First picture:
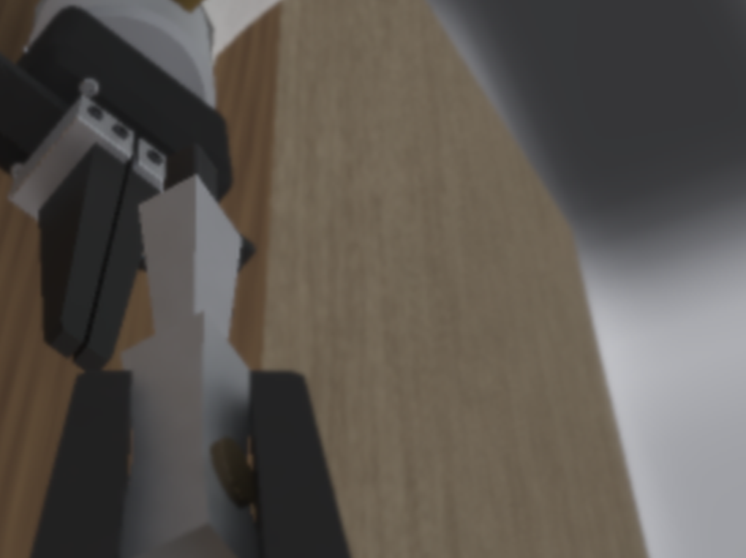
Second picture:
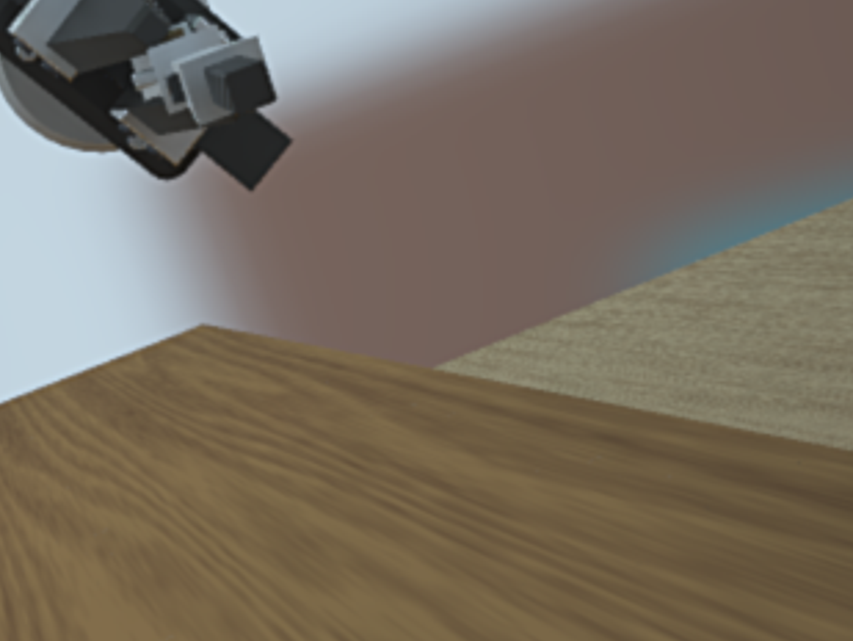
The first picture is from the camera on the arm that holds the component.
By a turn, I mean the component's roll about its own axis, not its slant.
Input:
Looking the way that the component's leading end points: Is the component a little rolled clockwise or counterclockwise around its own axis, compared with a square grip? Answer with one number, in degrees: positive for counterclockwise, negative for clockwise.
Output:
32
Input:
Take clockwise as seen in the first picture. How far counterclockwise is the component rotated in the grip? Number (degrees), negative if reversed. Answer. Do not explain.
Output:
32
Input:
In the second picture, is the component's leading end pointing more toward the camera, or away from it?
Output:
Toward
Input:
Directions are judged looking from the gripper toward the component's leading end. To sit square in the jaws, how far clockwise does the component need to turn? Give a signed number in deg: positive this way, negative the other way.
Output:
32
